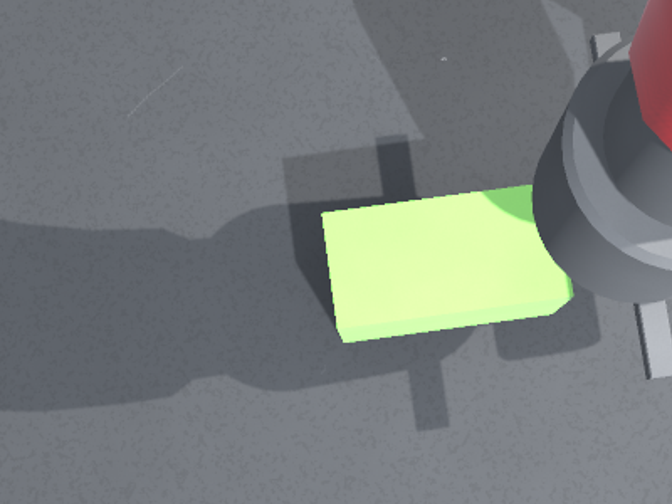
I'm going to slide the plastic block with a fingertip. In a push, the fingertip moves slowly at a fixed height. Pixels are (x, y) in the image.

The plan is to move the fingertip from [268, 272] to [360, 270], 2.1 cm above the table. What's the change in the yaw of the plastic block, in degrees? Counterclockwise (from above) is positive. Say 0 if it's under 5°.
0
